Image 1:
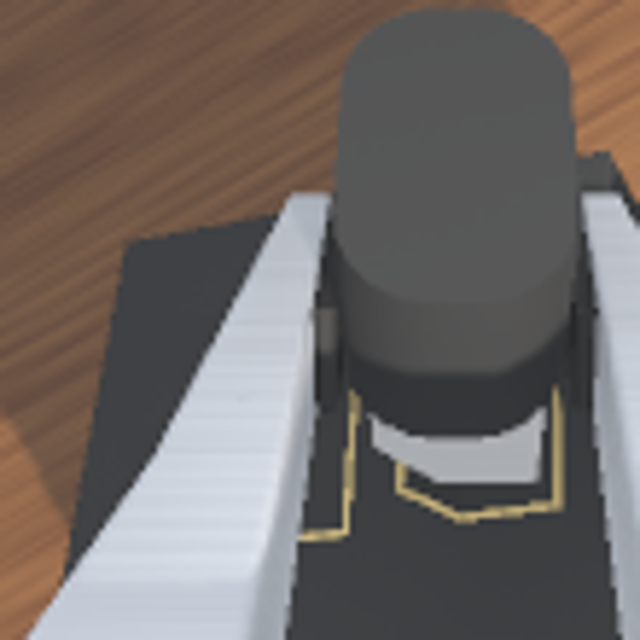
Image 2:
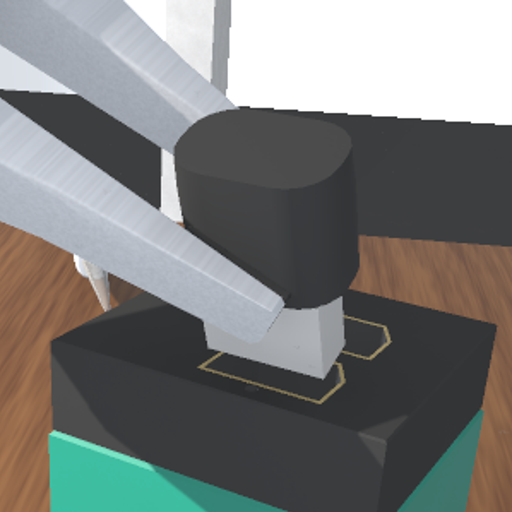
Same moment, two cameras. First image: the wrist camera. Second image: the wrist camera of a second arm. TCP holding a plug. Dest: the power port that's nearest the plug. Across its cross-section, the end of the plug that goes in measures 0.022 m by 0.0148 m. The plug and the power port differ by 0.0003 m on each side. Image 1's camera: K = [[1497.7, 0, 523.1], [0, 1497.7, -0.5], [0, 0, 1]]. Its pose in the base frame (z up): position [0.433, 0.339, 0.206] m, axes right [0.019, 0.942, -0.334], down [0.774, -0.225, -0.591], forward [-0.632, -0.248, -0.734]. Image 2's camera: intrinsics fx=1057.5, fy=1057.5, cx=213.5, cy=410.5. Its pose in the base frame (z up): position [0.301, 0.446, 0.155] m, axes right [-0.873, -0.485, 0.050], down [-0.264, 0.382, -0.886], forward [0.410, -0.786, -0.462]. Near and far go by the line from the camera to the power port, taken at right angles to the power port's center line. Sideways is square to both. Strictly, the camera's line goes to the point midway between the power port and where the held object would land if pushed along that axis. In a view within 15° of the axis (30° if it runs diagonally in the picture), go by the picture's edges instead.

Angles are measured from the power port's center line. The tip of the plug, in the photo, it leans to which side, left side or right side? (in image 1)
left

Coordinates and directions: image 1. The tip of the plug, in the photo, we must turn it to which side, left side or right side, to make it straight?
right

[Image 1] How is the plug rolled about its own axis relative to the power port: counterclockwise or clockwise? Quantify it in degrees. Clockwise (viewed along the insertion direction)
counterclockwise, 1°

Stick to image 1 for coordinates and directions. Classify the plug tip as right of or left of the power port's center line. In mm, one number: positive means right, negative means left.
0
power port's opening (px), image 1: (478, 397)
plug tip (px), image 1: (455, 369)
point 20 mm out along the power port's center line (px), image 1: (398, 307)
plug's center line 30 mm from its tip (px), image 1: (456, 203)
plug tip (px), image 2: (283, 336)
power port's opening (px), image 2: (279, 368)
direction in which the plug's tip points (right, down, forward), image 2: [0.13, 0.68, 0.72]
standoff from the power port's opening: 6 mm
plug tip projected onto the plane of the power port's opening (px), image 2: (280, 368)
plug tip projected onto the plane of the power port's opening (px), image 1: (478, 396)
